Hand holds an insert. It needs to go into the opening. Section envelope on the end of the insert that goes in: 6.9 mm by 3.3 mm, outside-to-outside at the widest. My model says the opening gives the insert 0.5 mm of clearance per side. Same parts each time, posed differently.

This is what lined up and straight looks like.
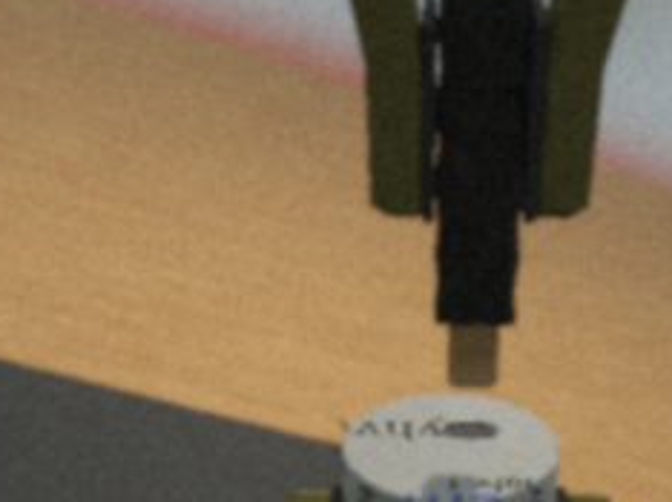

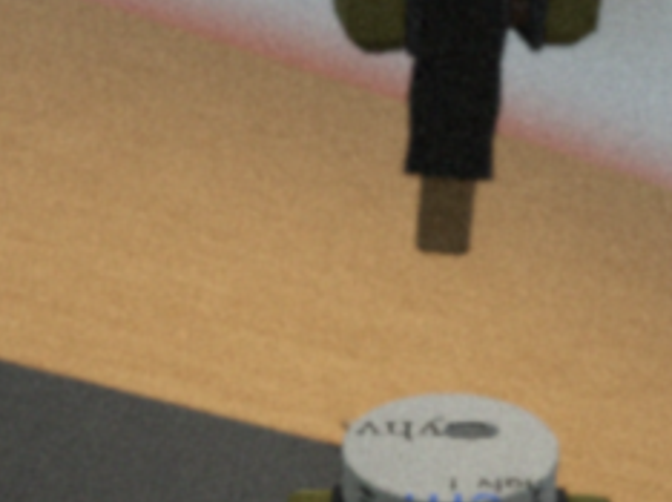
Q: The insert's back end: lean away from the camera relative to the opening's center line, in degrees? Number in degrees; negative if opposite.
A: -2
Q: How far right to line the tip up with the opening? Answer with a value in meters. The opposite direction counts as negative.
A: 0.004
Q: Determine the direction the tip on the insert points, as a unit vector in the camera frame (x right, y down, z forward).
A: [-0.07, 0.82, 0.57]
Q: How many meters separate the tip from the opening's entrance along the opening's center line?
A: 0.026 m

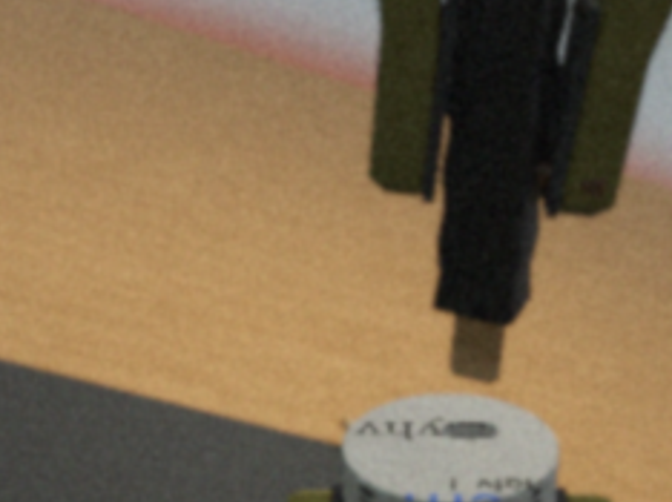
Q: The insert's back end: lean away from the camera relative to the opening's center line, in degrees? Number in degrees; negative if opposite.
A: -5
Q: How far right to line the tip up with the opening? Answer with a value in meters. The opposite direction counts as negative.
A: 0.000
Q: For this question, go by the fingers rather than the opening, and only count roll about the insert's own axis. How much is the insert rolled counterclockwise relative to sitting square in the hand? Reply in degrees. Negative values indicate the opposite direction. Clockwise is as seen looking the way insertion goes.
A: -20
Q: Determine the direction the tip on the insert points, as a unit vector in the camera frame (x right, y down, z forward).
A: [-0.06, 0.79, 0.61]
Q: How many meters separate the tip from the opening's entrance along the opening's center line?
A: 0.010 m

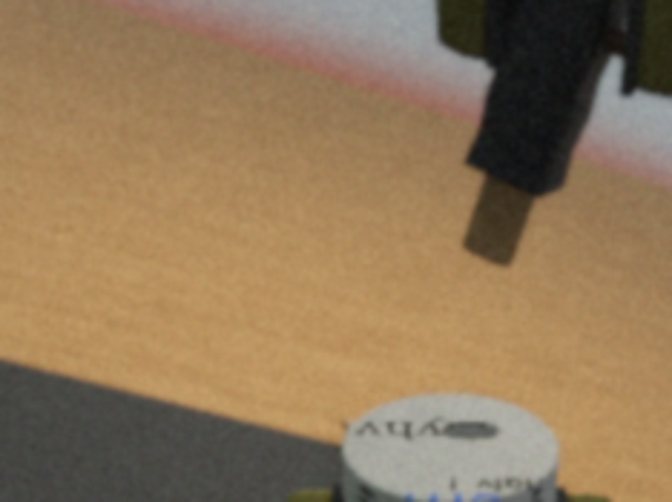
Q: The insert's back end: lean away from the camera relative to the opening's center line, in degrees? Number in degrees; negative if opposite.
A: -1
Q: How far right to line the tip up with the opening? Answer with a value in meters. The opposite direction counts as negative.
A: -0.001
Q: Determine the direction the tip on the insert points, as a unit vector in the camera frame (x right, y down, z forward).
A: [-0.29, 0.79, 0.54]
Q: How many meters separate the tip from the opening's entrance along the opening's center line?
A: 0.026 m

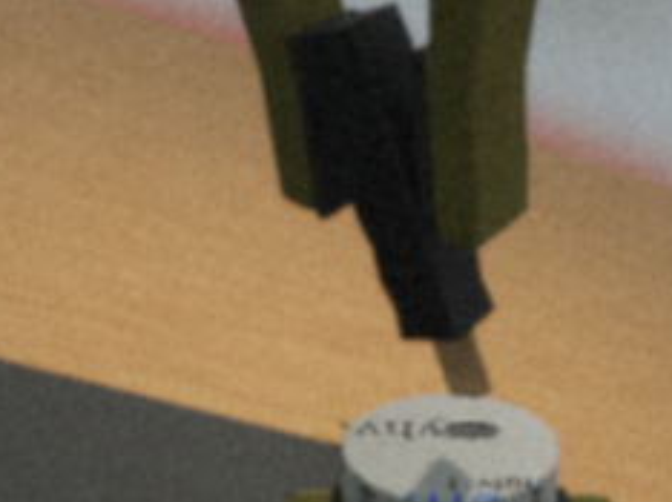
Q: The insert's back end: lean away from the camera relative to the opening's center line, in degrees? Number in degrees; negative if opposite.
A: 0
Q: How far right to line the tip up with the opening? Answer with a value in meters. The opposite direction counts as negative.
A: 0.000
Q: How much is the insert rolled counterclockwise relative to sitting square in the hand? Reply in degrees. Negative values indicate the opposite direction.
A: -1
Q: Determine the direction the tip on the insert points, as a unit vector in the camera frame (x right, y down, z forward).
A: [0.31, 0.81, 0.50]
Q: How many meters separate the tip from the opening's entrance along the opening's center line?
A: 0.006 m

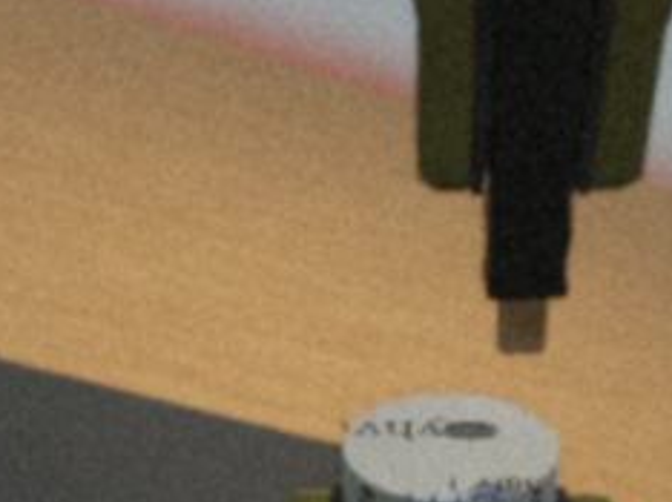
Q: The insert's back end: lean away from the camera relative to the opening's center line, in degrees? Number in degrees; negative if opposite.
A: -9
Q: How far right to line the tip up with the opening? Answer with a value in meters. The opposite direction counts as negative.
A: -0.006
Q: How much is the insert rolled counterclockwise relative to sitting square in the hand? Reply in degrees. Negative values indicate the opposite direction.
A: 0
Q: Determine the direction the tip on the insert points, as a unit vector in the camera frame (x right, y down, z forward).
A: [0.02, 0.75, 0.66]
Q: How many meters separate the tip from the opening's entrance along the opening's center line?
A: 0.011 m

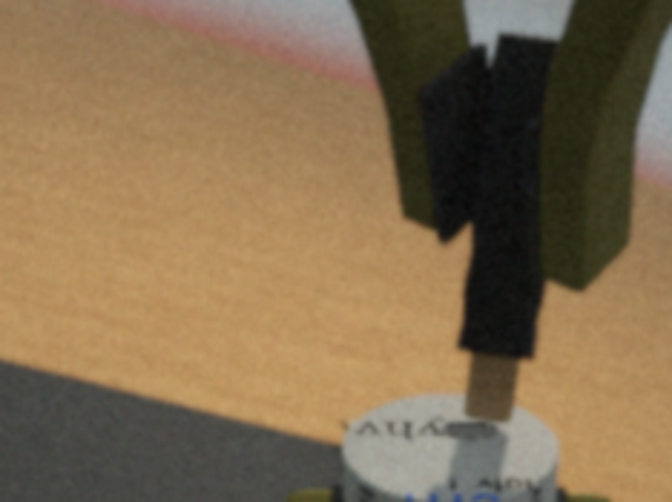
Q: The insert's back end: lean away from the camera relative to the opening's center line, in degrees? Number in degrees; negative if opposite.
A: 7
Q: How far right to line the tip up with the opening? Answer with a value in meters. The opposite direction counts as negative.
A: -0.002
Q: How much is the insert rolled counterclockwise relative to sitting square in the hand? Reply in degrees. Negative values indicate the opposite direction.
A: 28
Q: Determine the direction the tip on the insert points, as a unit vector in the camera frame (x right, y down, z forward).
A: [-0.10, 0.89, 0.44]
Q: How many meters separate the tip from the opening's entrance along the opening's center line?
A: 0.002 m

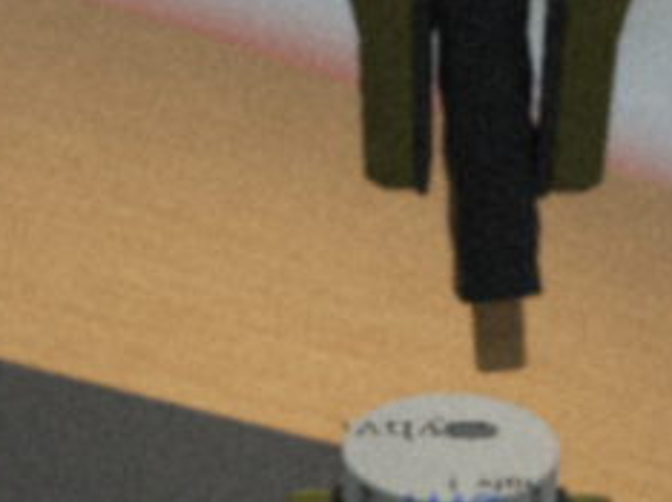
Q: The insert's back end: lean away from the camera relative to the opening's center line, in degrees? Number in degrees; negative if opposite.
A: 6
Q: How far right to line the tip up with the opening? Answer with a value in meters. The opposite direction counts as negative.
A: -0.004
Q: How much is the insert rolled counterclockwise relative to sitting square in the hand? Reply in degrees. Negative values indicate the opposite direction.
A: 11
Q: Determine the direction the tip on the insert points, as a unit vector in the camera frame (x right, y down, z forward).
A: [0.09, 0.89, 0.44]
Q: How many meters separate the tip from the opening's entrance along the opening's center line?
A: 0.011 m
